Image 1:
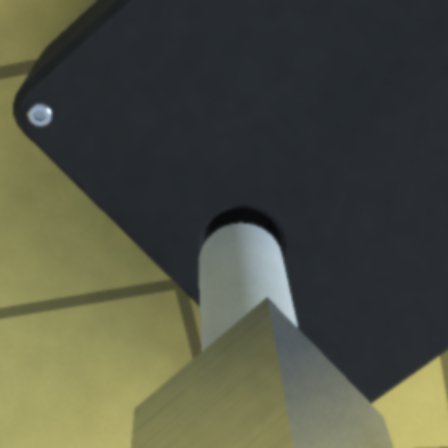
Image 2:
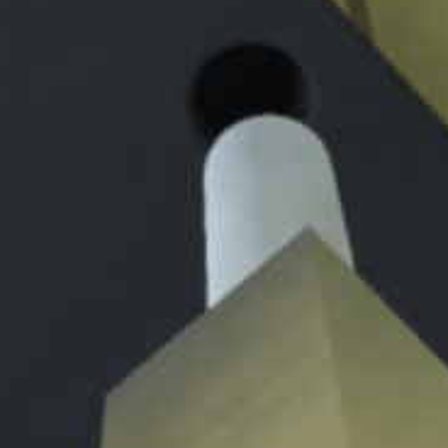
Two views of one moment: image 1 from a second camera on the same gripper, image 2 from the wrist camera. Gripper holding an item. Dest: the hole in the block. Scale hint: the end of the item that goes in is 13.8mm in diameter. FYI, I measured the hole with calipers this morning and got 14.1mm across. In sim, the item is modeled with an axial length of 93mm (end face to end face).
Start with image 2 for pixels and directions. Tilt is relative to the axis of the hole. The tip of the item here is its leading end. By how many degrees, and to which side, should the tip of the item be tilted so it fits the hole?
4.1° to the left

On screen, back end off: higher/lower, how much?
Lower, 6.4°

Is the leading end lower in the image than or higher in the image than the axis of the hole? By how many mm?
4.5 mm lower

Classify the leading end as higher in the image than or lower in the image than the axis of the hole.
lower
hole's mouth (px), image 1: (242, 244)
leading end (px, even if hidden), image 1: (240, 259)
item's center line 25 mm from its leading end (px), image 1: (247, 319)
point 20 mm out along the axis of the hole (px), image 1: (238, 298)
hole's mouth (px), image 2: (253, 103)
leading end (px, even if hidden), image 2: (267, 170)
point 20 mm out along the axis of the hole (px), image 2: (273, 141)
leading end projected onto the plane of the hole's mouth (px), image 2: (253, 140)
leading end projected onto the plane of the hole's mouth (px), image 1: (242, 222)
